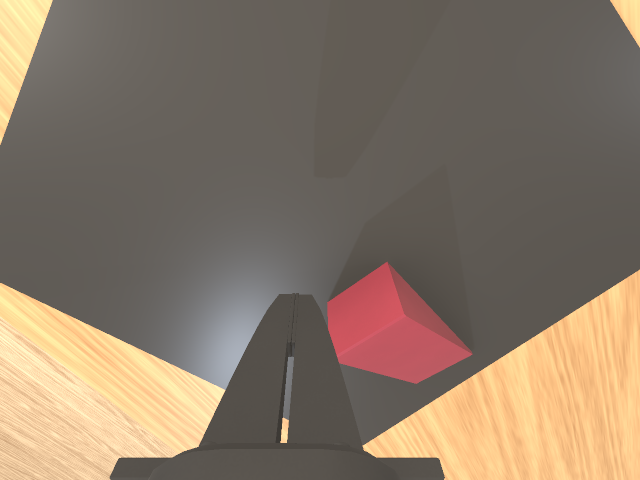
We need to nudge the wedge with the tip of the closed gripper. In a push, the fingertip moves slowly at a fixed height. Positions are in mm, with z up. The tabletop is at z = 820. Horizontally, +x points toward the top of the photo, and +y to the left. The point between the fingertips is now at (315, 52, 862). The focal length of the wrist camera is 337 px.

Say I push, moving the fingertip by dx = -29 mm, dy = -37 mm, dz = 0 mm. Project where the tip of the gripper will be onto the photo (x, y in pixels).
(363, 340)

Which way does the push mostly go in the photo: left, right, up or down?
right

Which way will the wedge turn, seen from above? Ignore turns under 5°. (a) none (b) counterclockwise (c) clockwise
a

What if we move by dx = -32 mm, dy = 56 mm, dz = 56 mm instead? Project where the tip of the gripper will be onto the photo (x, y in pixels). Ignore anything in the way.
(155, 447)

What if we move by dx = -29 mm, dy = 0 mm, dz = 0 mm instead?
(297, 341)

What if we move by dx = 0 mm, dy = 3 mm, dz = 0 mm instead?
(290, 300)

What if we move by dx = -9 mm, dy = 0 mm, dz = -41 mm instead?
(300, 268)

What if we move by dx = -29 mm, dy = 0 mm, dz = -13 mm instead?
(298, 324)

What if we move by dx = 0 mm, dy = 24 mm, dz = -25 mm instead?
(256, 272)

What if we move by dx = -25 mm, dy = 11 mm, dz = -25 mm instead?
(281, 306)

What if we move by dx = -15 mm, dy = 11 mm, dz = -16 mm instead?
(279, 301)
